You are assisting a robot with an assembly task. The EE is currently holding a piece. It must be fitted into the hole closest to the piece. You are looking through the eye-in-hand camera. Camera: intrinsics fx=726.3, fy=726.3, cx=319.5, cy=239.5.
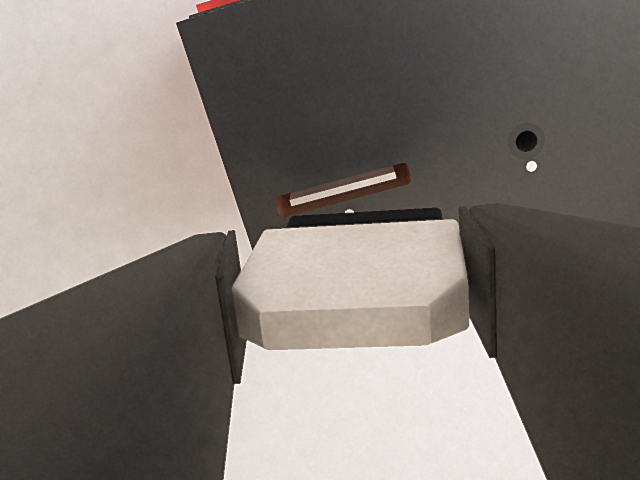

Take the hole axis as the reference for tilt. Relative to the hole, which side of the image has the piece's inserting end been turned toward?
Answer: Right
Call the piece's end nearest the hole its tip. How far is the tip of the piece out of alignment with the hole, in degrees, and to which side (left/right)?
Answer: 6 degrees, right
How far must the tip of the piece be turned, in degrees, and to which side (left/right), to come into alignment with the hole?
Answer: 6 degrees, left
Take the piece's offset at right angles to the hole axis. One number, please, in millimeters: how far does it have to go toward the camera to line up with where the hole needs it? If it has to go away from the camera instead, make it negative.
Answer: +1.7 mm
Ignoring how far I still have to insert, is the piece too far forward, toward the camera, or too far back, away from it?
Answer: It's too far back.
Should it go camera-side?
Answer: Yes.
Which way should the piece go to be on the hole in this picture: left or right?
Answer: left
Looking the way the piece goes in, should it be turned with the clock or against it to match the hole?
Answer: Against it
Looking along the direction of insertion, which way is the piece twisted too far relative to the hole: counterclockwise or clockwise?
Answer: clockwise
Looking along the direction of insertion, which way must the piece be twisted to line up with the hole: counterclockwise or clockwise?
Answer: counterclockwise
